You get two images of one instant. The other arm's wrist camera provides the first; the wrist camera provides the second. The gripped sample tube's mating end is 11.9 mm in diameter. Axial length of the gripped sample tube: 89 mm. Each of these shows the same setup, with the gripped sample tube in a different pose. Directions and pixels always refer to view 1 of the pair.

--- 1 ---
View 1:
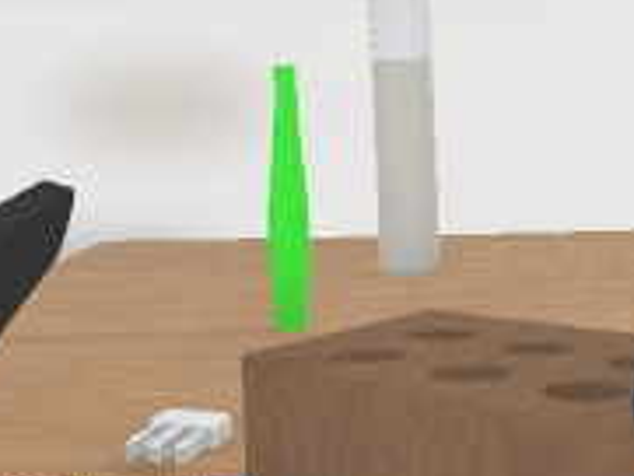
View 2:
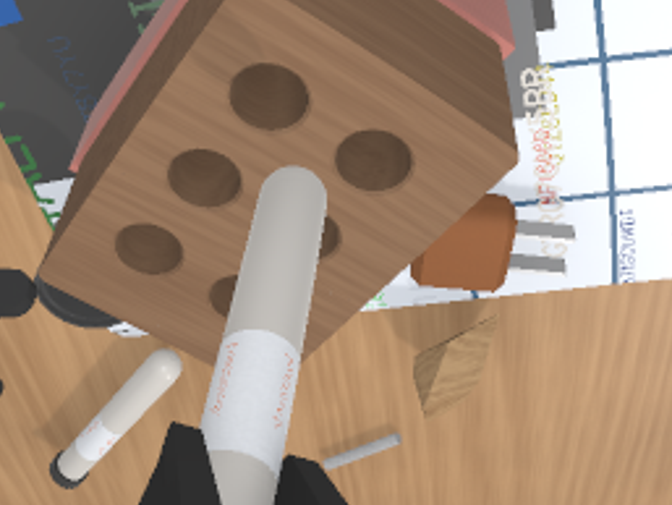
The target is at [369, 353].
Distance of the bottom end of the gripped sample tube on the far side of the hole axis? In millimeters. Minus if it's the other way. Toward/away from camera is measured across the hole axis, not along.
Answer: 5.6

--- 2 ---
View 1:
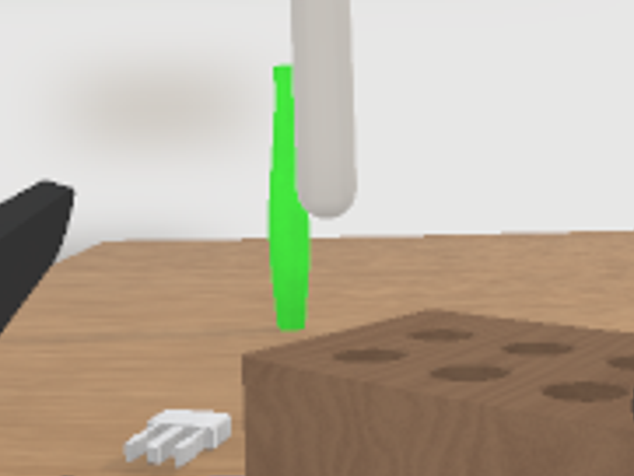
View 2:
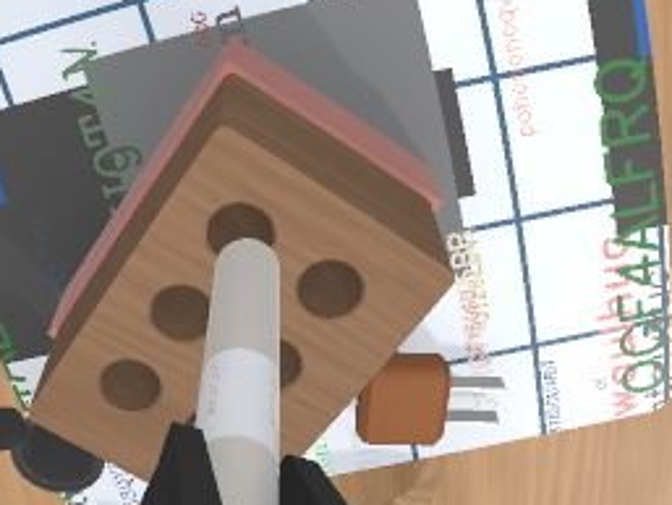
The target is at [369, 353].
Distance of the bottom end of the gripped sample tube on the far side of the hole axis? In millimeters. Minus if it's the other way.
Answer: 3.7
